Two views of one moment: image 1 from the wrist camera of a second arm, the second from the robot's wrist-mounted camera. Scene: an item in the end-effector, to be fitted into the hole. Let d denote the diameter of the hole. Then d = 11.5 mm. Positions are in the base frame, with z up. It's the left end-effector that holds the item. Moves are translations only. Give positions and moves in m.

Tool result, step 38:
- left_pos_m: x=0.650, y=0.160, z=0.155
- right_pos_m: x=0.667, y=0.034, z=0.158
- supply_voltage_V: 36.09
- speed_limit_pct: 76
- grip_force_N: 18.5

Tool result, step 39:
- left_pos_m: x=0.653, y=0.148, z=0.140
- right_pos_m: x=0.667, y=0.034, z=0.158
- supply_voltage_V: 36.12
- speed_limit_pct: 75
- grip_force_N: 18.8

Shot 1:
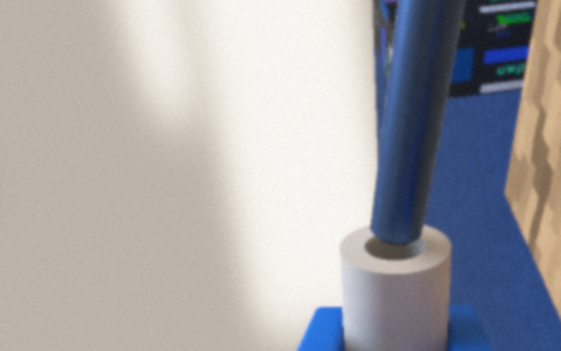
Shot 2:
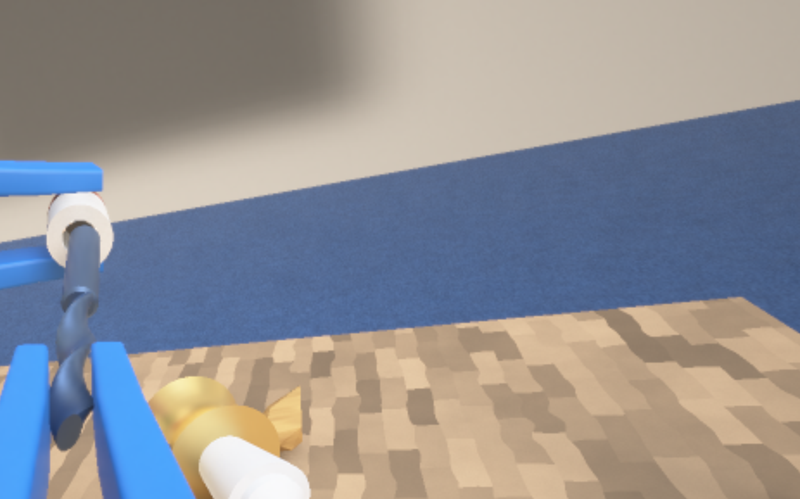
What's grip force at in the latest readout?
18.8 N
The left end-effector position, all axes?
x=0.653, y=0.148, z=0.140
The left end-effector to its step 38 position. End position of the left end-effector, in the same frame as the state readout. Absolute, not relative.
x=0.650, y=0.160, z=0.155
